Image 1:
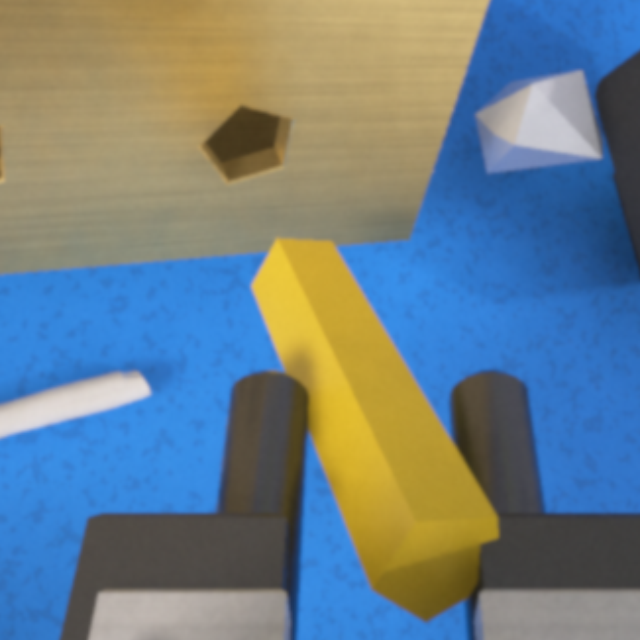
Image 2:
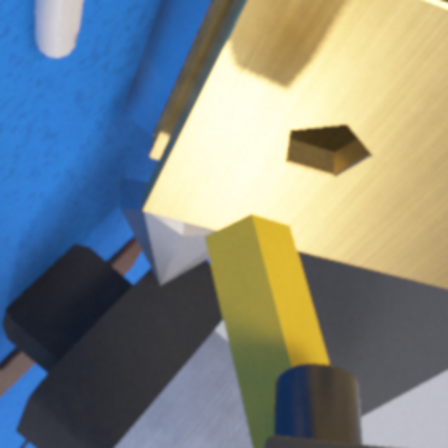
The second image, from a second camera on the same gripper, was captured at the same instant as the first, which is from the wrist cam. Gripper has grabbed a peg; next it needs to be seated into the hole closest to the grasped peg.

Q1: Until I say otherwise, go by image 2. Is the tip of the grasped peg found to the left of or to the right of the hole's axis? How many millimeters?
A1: Left, 11.8 mm
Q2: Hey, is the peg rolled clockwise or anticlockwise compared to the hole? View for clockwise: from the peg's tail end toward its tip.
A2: Anticlockwise
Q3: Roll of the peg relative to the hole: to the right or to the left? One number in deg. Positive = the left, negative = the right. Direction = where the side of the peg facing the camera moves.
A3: 13
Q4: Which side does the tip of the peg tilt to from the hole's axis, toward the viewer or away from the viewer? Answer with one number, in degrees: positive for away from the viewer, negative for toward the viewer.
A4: 0
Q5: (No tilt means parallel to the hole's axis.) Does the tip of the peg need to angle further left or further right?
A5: Further right
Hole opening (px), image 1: [249, 145]
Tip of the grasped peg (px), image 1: [298, 274]
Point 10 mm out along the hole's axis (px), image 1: [267, 187]
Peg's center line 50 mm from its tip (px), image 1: [412, 505]
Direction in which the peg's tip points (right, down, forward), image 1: [-0.30, -0.42, 0.86]
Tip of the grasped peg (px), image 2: [246, 238]
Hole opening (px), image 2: [325, 150]
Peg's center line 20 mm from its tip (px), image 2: [276, 355]
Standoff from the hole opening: 17.4 mm
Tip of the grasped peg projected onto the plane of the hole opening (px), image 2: [254, 146]
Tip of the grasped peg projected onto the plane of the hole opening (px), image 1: [266, 199]
